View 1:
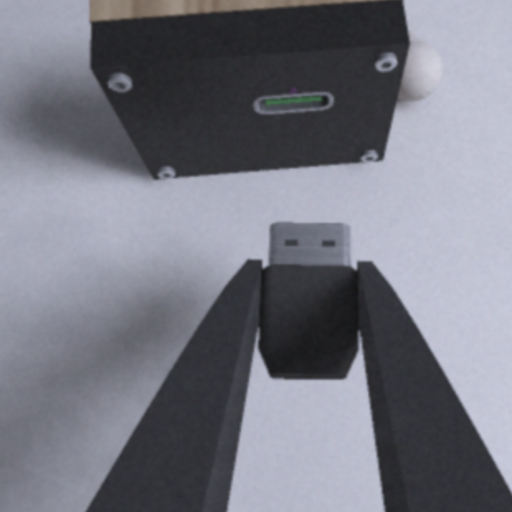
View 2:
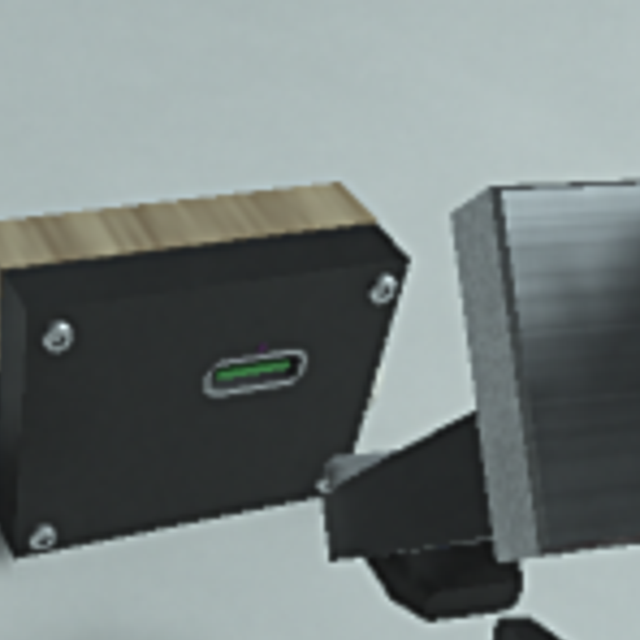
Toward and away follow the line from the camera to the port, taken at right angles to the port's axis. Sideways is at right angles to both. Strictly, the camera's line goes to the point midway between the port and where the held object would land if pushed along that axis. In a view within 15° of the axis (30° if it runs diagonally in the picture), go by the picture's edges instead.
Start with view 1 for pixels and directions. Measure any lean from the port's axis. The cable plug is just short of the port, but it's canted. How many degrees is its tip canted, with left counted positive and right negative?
-6°
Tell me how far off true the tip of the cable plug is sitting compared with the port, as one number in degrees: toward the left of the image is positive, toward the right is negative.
-6°
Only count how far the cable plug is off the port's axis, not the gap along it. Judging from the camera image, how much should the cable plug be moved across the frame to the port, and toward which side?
1 mm toward the left
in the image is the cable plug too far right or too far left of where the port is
too far right
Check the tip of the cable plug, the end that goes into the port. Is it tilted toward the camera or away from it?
Away from it
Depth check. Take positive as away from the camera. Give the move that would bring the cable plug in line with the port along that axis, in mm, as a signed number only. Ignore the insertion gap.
+10
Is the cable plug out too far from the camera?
No
